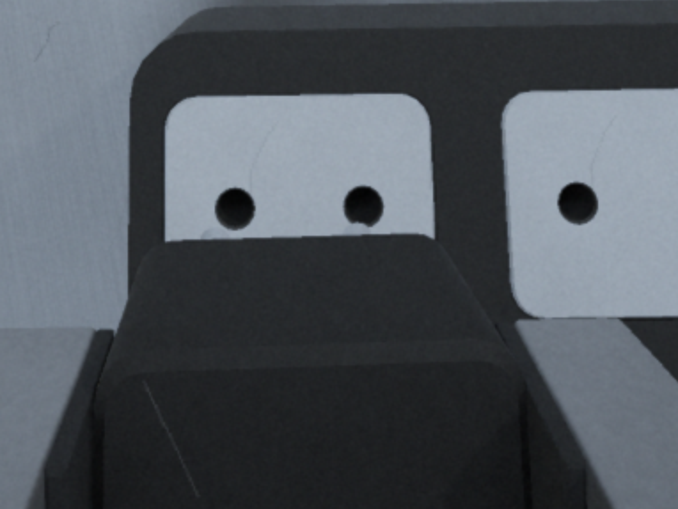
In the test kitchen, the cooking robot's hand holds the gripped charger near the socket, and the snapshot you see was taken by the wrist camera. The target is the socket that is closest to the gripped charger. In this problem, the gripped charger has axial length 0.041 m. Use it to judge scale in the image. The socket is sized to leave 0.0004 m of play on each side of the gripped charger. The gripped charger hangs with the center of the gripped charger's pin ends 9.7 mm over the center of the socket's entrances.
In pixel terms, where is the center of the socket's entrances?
[299, 207]
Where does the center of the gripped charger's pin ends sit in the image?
[286, 240]
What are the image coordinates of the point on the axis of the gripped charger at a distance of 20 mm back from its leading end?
[296, 319]
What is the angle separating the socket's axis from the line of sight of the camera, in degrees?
20°
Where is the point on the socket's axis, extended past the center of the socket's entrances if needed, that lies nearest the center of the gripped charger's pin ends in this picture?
[301, 234]
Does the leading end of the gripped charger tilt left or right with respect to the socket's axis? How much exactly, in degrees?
left, 2°
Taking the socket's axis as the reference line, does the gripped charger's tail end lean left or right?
right
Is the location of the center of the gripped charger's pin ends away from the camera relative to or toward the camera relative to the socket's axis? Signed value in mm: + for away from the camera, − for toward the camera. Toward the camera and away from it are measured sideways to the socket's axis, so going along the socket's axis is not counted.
1
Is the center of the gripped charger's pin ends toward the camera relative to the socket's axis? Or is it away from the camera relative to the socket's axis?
away
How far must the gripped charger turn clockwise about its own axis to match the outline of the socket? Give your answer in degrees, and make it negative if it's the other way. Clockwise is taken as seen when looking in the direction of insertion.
0
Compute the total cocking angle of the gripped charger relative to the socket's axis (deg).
2°
